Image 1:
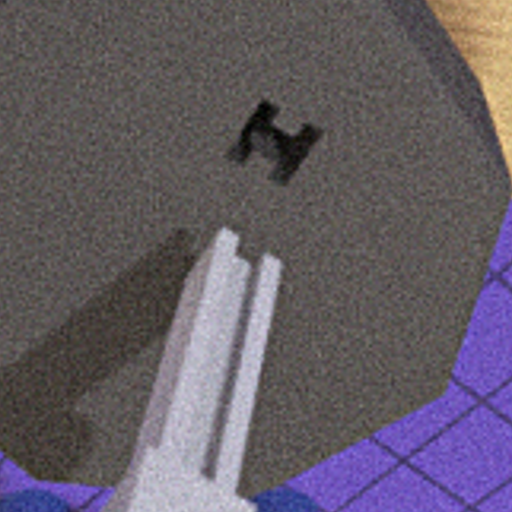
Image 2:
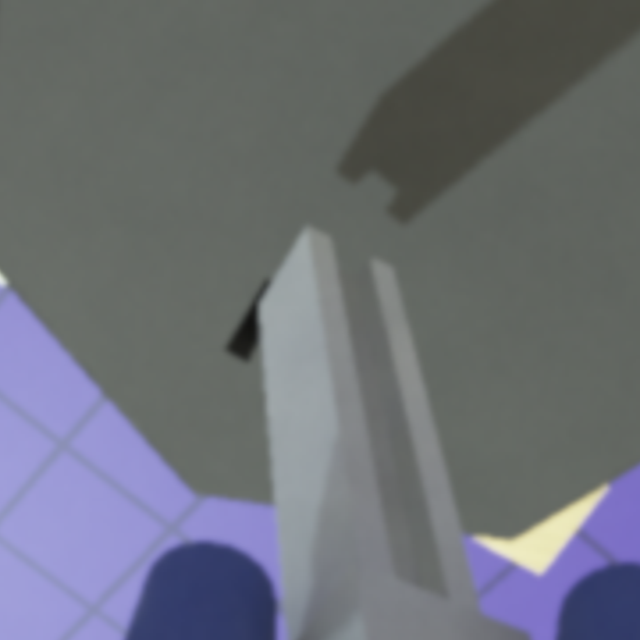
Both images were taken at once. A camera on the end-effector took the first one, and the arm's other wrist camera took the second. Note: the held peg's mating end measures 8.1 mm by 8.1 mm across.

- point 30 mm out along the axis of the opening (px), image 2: (240, 497)
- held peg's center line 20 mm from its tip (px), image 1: (210, 360)
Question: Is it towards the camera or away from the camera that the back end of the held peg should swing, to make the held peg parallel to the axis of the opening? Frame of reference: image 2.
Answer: towards
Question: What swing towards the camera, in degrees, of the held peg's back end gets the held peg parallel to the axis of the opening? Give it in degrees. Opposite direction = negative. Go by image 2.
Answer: 3
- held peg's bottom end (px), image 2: (325, 283)
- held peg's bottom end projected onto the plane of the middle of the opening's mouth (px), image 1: (231, 216)
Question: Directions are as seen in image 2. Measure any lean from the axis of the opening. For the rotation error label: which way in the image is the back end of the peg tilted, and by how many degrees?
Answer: Right, 10°
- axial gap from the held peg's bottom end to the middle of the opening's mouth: 11.1 mm
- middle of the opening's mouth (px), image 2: (284, 336)
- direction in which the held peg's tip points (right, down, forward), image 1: [0.16, -0.65, 0.74]
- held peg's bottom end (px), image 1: (234, 269)
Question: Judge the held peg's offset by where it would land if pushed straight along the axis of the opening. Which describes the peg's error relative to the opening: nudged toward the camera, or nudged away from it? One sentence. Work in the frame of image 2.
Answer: It's nudged toward the camera.
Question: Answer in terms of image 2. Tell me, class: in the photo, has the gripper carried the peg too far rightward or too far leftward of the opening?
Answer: It has carried it too far rightward.
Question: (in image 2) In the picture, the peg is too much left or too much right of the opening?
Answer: Too much right
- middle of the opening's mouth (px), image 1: (273, 144)
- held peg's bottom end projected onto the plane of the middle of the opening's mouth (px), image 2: (335, 239)
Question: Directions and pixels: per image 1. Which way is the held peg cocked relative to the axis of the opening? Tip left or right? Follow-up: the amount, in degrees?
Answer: 9 deg right
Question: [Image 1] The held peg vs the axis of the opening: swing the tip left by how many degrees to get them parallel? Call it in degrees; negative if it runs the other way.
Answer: 9
